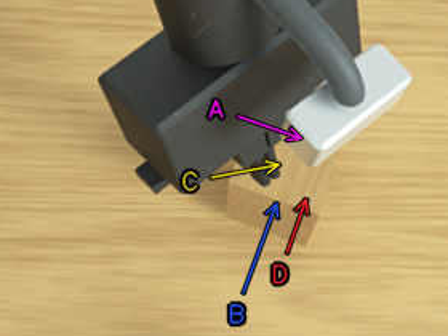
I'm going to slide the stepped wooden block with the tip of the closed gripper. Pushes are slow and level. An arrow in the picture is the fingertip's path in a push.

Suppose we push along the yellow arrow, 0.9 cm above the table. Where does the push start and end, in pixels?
From (211, 177) to (278, 164)

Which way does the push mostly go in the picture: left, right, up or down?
right

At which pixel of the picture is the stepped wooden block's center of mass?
(282, 182)

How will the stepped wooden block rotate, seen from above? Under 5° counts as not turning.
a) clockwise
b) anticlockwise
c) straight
a
